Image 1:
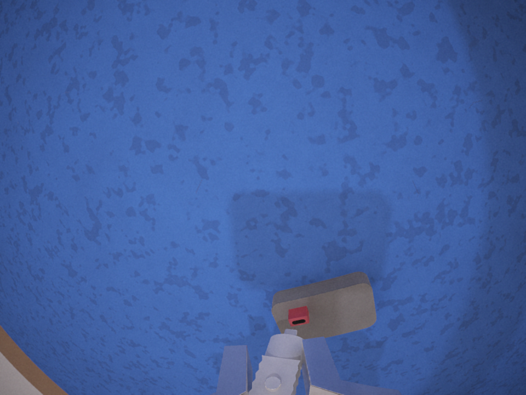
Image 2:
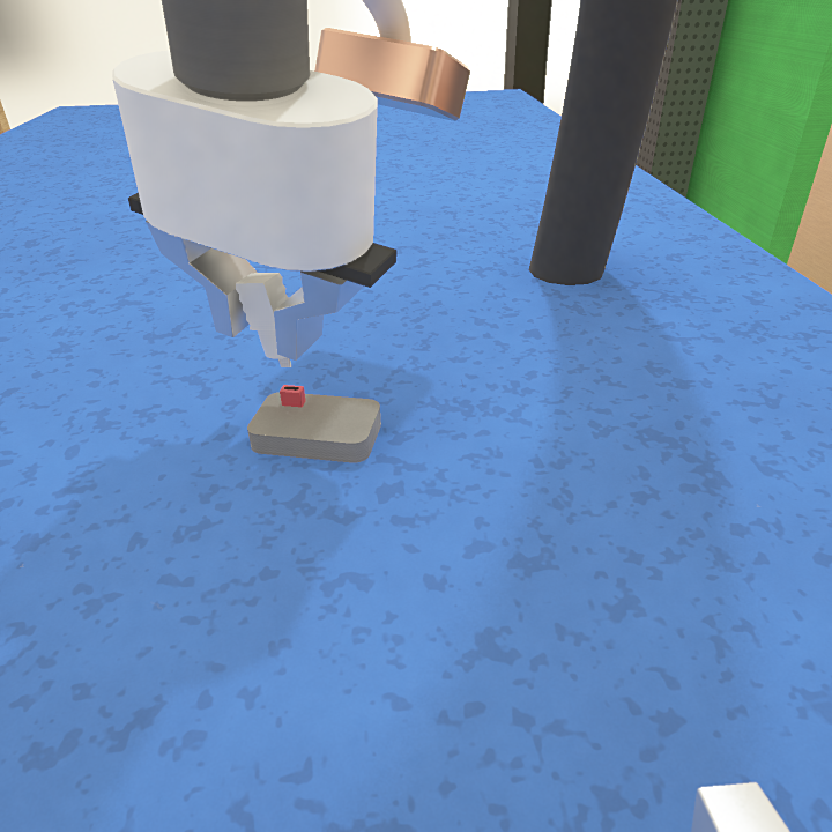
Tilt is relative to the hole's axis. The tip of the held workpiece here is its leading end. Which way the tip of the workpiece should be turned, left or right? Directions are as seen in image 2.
It should be turned to the left.

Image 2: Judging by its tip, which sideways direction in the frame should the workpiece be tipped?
Left

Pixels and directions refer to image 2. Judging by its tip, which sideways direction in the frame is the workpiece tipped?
Right

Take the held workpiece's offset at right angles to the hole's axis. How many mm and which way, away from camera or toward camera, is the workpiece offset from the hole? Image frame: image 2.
4 mm away from the camera.

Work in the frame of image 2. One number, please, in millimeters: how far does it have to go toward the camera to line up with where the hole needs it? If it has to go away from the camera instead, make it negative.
+4 mm

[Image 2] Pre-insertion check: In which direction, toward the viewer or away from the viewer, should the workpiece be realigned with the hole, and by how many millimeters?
Toward the viewer, 4 mm

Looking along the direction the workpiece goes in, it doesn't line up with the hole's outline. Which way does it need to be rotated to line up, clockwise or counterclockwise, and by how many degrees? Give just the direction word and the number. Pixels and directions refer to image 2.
counterclockwise 14.3

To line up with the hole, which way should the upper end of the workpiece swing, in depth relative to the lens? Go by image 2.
Toward the lens

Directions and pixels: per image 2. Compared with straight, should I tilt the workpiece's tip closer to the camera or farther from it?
Farther from the camera.
